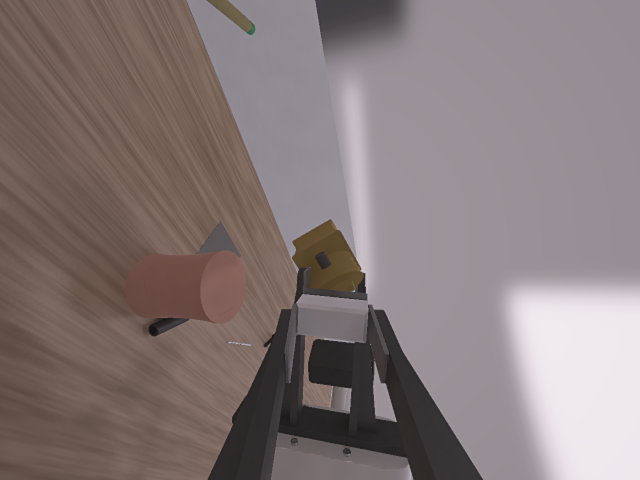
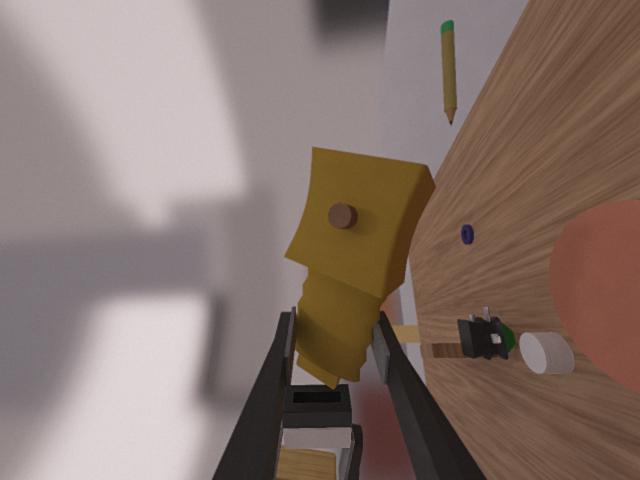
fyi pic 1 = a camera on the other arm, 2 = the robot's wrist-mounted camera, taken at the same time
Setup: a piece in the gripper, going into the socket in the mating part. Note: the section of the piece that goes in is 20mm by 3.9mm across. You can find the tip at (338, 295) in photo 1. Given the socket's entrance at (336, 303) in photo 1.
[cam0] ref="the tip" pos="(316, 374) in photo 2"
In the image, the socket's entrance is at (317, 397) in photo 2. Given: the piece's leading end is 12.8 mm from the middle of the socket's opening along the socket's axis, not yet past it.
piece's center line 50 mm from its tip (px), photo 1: (327, 263)
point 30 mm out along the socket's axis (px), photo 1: (341, 286)
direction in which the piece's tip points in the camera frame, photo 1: [0.10, 0.27, -0.96]
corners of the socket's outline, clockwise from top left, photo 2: (293, 392), (340, 391), (341, 402), (292, 402)
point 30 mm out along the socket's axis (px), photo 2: (316, 342)
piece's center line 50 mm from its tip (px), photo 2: (348, 267)
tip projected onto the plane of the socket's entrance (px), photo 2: (316, 397)
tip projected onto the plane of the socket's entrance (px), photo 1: (336, 303)
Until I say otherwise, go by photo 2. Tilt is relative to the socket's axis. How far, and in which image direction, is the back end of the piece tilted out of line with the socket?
16° to the right
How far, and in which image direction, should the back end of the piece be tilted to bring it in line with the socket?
16° to the left
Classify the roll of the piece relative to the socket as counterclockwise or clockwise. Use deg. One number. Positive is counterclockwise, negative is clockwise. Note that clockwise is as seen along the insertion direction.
-32
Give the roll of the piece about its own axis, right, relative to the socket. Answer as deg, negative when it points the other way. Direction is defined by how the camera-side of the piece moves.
-32
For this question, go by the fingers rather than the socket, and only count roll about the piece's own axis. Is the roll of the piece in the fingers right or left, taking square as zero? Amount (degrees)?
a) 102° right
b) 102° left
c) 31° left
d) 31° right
c
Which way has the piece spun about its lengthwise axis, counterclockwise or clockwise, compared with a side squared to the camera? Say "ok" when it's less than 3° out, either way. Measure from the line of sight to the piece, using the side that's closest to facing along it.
clockwise
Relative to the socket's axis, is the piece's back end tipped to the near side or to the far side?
far side
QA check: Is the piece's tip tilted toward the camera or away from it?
The tip is tilted 9° toward the camera.
